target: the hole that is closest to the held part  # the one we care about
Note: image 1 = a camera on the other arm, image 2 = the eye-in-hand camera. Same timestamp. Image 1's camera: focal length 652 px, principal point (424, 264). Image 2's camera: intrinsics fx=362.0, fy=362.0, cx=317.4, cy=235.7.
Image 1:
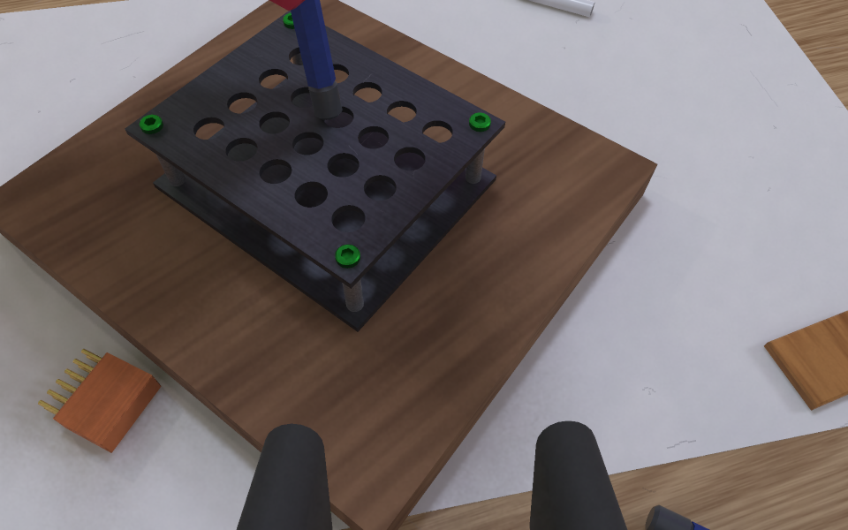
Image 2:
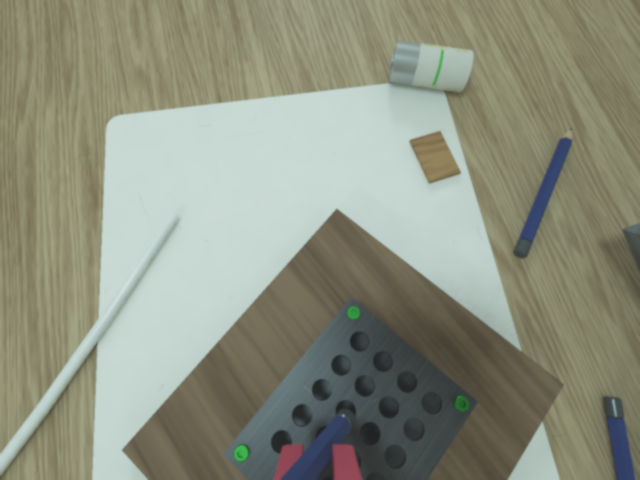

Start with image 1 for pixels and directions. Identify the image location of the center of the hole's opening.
(338, 116)
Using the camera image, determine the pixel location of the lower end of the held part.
(329, 114)
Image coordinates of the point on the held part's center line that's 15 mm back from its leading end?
(318, 65)
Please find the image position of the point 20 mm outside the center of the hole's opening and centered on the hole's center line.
(331, 62)
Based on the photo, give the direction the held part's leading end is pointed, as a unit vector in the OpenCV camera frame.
[0.10, 0.75, 0.65]
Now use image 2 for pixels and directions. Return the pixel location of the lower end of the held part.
(346, 418)
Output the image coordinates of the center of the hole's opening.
(345, 411)
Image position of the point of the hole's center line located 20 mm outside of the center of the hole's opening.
(349, 419)
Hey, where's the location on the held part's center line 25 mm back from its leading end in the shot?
(330, 438)
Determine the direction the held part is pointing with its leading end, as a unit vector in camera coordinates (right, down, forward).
[0.29, 0.19, 0.94]
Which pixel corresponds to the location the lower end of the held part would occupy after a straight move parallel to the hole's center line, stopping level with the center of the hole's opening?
(346, 418)
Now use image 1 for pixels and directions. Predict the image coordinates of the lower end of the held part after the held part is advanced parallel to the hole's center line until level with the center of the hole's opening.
(329, 117)
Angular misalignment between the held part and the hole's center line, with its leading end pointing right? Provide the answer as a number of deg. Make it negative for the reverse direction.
4
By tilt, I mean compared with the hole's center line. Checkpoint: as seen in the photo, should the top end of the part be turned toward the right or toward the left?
right
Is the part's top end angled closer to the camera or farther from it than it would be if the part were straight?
It's angled farther from the camera.
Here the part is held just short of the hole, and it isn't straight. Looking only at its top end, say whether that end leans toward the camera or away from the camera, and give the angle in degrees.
Away from the camera, 18°
